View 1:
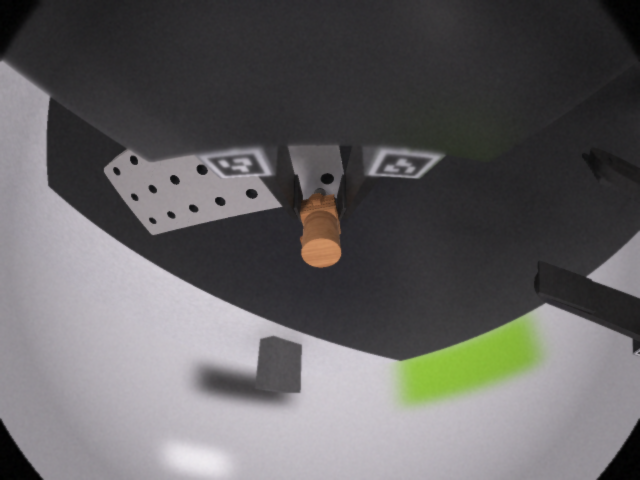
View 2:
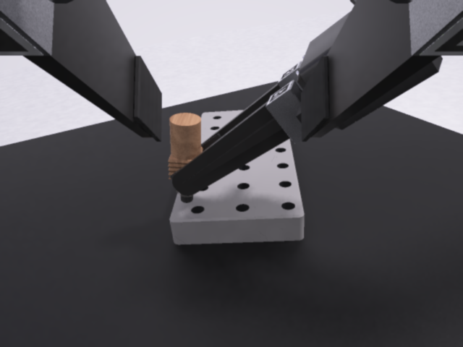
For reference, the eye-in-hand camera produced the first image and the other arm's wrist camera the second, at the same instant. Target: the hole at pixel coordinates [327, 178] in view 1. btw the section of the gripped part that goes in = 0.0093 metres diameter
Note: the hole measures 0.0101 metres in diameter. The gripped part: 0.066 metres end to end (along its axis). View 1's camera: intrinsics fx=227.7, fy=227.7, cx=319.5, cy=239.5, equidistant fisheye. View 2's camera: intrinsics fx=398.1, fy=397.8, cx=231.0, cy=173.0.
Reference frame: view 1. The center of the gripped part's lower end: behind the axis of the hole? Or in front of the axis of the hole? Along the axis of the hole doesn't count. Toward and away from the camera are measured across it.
Behind

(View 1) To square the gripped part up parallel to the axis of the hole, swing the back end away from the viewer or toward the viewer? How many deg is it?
Away, 8°

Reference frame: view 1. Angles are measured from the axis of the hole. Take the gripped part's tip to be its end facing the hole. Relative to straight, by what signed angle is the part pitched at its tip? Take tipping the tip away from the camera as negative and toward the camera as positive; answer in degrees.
-8°

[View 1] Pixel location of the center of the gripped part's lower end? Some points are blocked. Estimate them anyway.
[320, 193]

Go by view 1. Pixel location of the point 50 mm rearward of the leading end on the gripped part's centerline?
[320, 234]

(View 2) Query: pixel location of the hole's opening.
[197, 209]

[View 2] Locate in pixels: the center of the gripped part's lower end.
[186, 199]

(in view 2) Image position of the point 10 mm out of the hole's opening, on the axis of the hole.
[196, 198]

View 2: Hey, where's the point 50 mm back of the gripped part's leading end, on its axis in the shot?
[185, 140]

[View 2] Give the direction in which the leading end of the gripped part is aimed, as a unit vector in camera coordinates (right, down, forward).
[-0.04, 0.85, 0.53]

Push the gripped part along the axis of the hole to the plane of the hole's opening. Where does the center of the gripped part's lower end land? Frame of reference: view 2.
[187, 204]

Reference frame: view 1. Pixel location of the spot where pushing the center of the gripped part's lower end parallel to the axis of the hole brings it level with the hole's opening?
[320, 189]
